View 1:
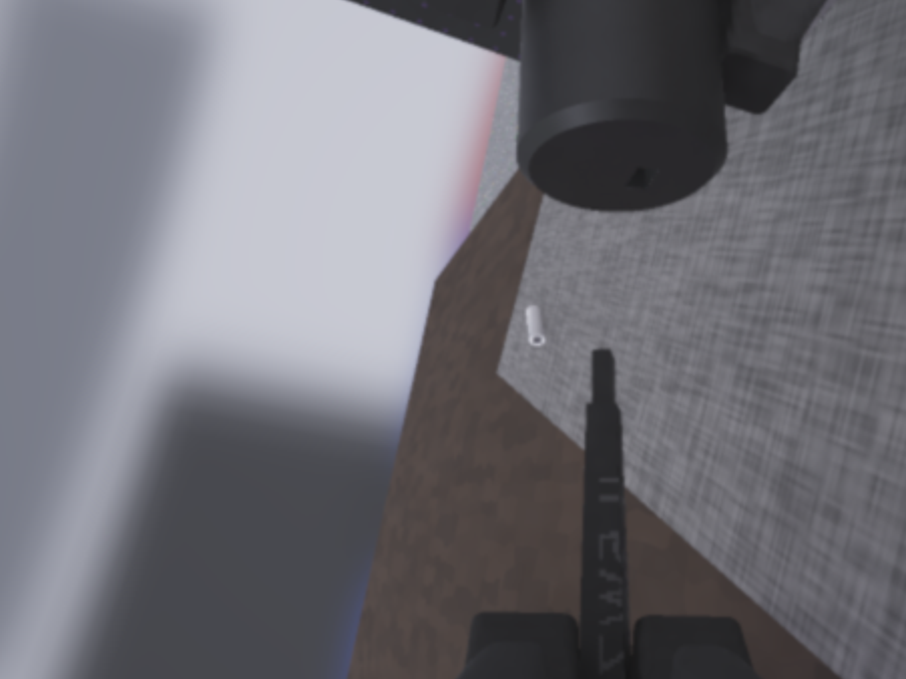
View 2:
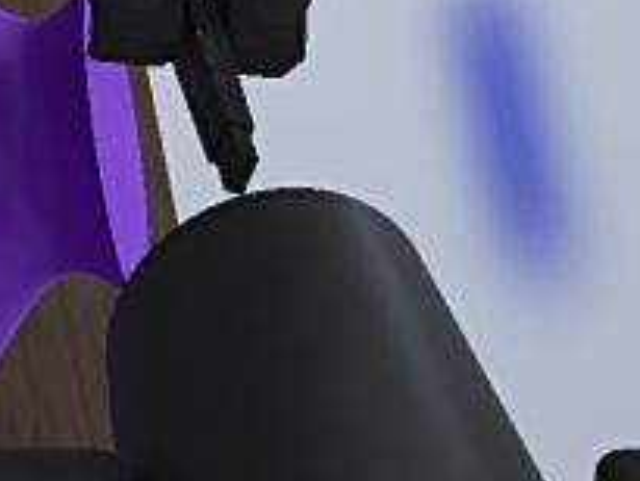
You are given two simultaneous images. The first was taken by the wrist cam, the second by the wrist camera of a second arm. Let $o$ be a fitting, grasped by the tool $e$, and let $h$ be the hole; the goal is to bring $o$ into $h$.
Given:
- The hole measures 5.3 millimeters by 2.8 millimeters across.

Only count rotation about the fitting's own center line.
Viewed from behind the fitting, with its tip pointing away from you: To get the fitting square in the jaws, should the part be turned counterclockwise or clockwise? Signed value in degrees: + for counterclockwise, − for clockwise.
-12

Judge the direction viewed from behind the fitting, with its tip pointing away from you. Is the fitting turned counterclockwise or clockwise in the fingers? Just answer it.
counterclockwise

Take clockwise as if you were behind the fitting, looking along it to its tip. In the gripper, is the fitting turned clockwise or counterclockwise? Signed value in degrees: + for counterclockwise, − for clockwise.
12
